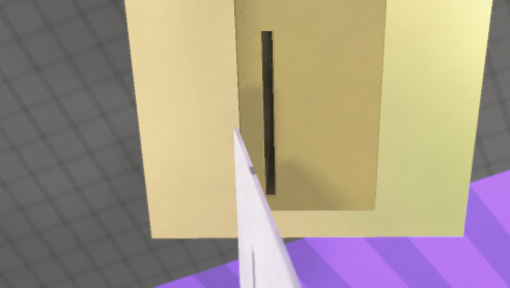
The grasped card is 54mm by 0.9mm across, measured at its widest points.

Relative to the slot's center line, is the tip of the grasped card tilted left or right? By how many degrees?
left, 10 degrees

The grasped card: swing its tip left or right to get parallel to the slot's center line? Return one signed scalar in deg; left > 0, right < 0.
-10

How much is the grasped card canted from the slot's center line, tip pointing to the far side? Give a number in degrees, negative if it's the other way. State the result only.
17

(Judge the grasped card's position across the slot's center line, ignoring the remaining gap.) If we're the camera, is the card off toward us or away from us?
away from us

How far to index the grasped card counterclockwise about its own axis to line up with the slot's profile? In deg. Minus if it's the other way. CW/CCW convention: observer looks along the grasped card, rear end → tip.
0

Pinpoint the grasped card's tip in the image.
[240, 237]

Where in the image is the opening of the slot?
[268, 118]

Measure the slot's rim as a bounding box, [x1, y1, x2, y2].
[261, 31, 275, 196]

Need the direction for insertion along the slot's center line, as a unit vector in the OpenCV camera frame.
[-0.03, -0.39, 0.92]

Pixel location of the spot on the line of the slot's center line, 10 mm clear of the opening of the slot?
[266, 136]

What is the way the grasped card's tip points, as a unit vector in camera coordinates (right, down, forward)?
[-0.24, -0.13, 0.96]

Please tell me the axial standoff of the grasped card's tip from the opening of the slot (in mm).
46 mm

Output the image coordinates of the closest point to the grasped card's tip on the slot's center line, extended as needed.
[257, 217]

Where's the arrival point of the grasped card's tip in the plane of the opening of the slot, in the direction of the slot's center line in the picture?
[254, 135]
